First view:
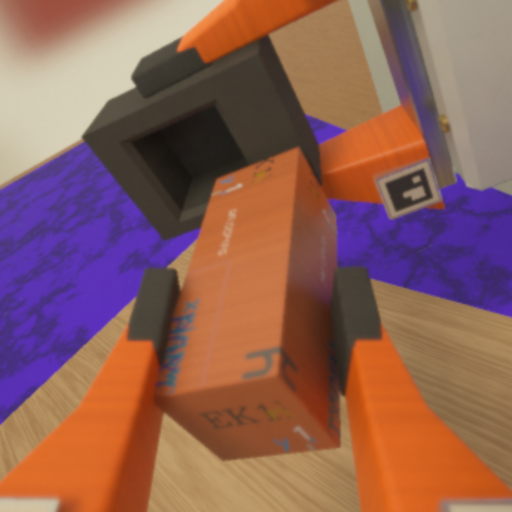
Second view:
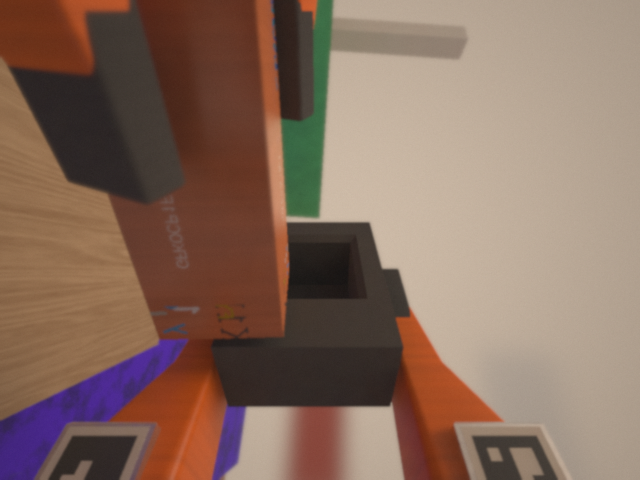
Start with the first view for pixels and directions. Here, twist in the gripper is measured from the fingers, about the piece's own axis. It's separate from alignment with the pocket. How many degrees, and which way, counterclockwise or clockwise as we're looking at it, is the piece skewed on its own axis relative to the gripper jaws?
27 degrees counterclockwise

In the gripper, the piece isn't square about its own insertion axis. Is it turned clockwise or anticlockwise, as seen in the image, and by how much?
anticlockwise, 27°

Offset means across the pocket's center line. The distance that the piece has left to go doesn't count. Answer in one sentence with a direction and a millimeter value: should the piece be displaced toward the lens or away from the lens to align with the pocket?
It should be displaced 4.4 mm toward the lens.

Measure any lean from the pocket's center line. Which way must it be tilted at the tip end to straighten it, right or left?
left

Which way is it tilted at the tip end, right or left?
right

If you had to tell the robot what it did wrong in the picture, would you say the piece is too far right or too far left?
I'd say it's too far right.

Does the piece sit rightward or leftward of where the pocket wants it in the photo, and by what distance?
Rightward, 25.1 mm

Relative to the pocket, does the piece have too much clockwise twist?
No.

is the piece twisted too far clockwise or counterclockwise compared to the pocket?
counterclockwise

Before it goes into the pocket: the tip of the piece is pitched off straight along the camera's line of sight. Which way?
Toward the lens

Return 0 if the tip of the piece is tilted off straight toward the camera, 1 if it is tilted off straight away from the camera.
0

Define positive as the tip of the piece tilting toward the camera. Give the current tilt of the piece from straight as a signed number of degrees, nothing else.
2
